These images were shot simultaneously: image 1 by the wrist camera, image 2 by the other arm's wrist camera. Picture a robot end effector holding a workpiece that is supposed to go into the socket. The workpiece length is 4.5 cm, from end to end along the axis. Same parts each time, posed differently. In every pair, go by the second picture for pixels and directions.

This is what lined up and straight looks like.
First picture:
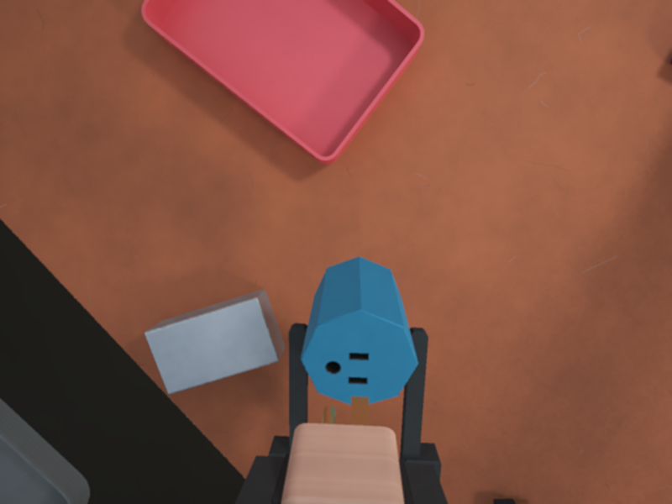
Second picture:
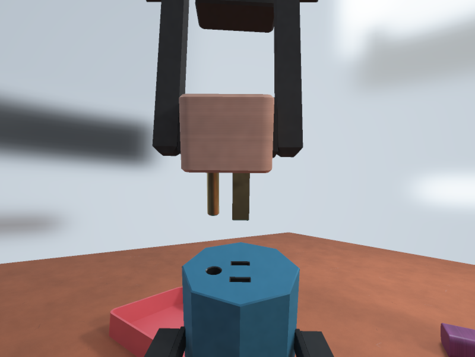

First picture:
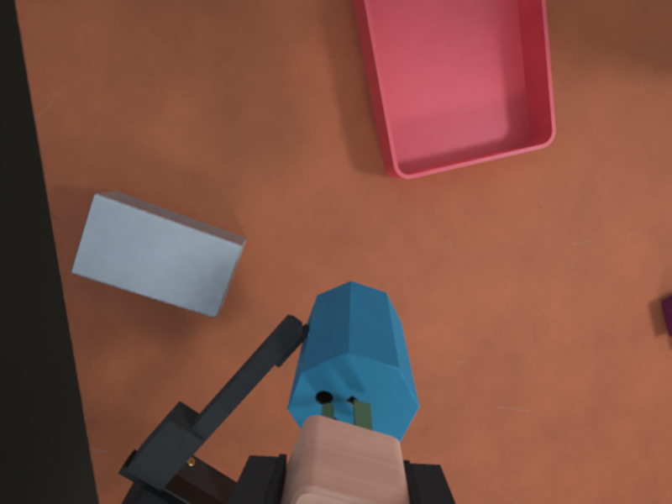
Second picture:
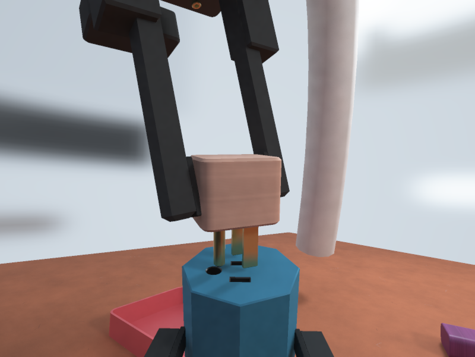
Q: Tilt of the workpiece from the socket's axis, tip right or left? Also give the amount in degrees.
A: 0°
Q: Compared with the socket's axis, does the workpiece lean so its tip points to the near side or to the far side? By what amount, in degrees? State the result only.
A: Near side, 2°
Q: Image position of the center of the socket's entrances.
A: [227, 270]
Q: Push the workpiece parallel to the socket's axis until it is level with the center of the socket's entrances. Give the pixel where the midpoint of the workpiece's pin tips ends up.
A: [232, 268]

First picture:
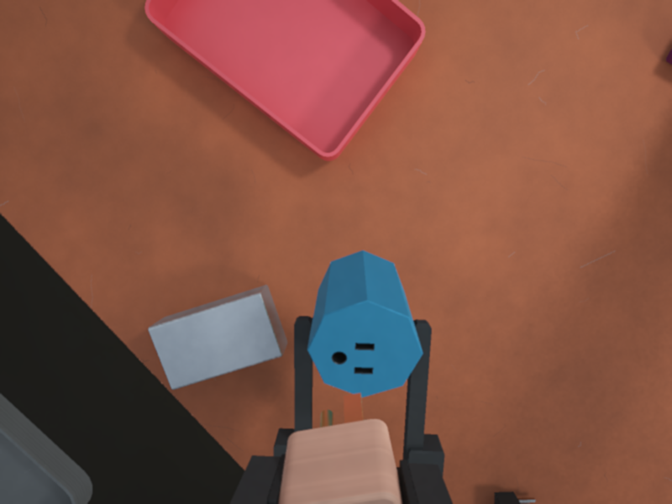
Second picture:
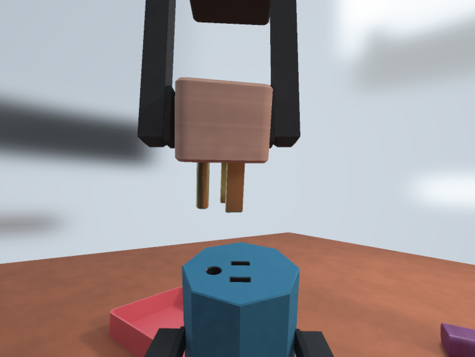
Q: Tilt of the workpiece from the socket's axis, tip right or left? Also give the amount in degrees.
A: Left, 2°
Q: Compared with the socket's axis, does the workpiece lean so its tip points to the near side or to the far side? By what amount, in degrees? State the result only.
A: 0°
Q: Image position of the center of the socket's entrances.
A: [227, 270]
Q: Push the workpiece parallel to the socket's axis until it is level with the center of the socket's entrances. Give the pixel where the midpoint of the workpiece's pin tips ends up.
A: [217, 274]

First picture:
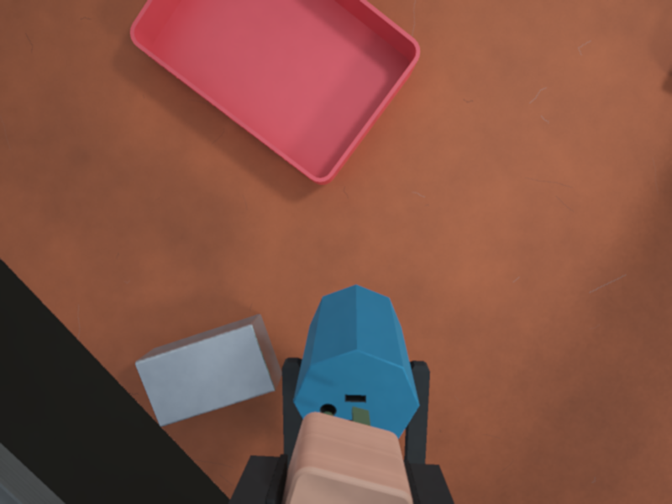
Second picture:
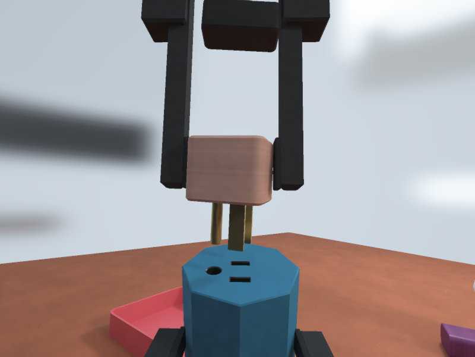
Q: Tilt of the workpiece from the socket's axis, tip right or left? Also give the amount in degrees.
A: Left, 2°
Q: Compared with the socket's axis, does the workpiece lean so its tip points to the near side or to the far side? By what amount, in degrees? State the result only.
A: Near side, 10°
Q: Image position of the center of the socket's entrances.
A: [227, 270]
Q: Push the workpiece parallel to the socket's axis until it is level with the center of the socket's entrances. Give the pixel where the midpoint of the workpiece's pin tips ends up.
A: [228, 265]

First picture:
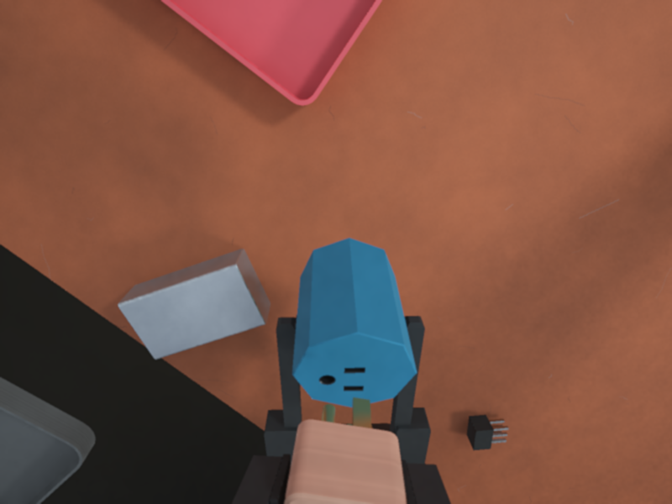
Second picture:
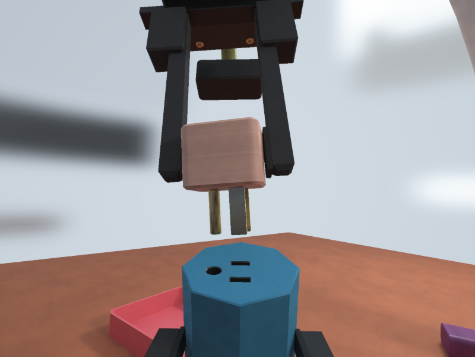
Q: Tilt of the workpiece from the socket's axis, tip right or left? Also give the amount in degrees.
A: Right, 3°
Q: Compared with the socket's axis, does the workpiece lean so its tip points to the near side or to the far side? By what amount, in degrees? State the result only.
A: Near side, 17°
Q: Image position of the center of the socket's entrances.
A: [227, 270]
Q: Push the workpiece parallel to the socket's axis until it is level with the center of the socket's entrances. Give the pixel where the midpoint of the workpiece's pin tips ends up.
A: [229, 266]
